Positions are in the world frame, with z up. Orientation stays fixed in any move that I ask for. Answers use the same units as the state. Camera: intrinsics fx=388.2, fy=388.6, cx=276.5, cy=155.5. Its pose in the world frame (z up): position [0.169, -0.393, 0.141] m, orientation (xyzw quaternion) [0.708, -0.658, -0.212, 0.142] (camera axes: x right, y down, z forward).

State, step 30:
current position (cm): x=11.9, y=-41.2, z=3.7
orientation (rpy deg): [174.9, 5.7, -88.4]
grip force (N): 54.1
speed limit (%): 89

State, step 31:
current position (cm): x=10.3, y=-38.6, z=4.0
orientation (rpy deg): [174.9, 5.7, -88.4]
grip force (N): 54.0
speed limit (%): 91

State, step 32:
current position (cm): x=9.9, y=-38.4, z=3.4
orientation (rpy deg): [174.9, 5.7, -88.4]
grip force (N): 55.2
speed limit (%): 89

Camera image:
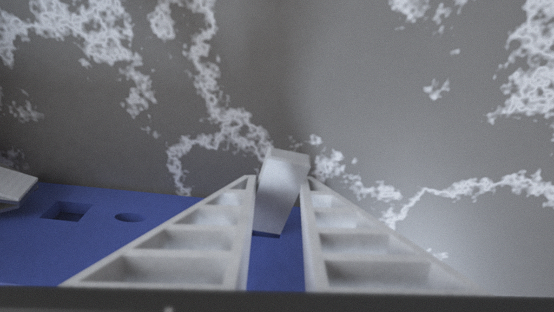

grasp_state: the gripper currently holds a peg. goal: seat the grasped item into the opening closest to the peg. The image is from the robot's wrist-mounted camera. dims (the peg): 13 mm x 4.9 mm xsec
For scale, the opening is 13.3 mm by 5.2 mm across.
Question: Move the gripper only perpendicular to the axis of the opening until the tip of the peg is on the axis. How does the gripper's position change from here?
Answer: x=0.0, y=0.0, z=0.0
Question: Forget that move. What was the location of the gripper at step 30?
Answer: x=11.9, y=-41.2, z=3.7
